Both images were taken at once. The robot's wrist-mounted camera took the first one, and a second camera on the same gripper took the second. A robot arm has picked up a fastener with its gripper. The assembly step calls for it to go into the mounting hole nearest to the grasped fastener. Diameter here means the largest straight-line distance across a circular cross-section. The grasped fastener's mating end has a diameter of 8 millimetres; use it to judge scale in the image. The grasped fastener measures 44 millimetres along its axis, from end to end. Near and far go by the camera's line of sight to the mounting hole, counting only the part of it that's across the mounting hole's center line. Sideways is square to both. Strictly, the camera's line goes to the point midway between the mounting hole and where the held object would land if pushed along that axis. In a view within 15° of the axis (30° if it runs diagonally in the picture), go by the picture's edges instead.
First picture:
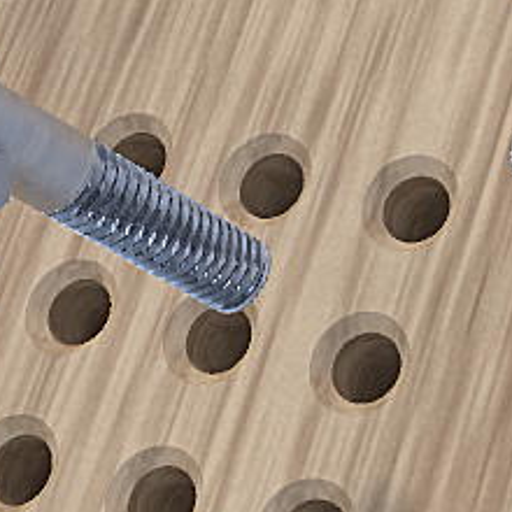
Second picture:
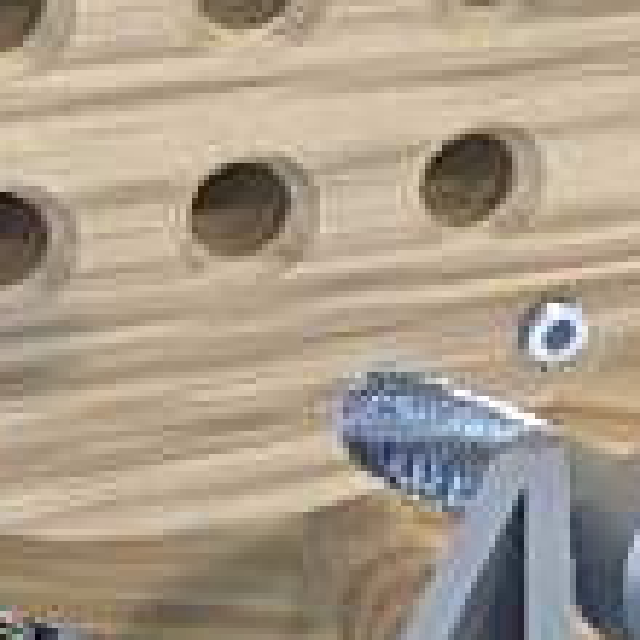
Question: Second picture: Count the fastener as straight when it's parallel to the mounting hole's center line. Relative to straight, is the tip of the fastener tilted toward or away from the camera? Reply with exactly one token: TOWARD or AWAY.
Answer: AWAY
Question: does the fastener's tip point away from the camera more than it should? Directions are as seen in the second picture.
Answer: yes
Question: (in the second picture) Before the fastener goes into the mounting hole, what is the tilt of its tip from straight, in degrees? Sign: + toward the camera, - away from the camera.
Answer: -16°
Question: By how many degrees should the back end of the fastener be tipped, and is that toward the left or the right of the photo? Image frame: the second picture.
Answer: 13°, toward the left.
